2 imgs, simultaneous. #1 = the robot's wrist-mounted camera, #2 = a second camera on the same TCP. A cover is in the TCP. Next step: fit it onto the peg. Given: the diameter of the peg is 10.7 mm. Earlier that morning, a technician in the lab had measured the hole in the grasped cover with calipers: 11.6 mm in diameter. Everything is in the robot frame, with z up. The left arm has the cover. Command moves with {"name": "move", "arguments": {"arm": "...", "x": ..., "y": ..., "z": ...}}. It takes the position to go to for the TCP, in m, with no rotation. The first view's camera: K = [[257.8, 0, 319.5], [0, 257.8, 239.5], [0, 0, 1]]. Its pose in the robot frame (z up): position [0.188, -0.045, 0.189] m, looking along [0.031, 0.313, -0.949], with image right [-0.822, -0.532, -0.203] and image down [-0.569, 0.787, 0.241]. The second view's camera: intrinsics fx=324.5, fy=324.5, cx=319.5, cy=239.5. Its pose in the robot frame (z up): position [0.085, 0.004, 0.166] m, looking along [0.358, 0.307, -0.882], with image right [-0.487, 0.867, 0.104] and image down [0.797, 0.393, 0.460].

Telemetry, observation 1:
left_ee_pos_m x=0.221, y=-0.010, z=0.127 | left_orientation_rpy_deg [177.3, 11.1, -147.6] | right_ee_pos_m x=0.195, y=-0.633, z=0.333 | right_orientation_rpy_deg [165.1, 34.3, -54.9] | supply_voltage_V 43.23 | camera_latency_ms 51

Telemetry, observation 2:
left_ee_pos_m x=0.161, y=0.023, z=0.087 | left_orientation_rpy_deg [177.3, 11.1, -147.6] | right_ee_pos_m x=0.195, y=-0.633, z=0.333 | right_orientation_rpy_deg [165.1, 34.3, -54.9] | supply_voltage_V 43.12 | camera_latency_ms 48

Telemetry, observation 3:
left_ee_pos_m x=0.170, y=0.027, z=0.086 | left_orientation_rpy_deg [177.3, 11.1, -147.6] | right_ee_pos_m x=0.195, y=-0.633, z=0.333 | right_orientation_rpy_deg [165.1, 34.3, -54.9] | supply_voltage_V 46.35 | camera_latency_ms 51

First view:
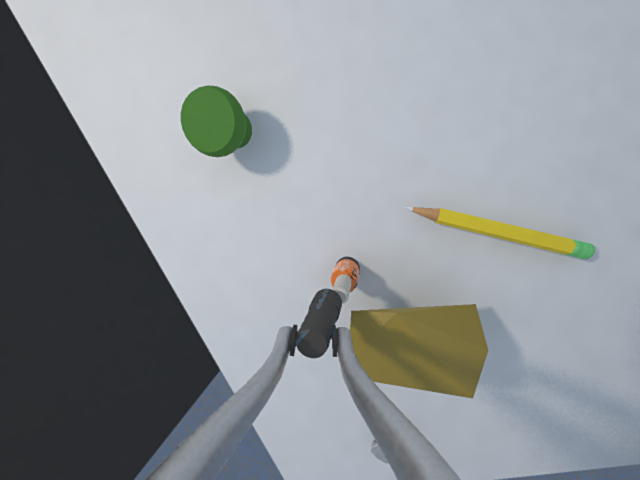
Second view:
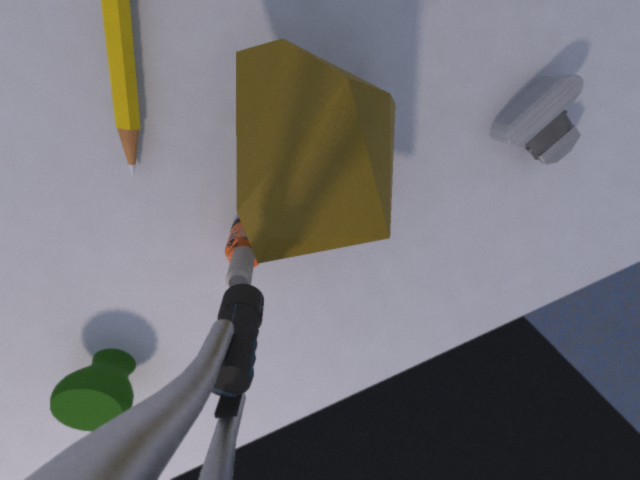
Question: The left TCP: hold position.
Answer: {"name": "move", "arguments": {"arm": "left", "x": 0.170, "y": 0.027, "z": 0.086}}
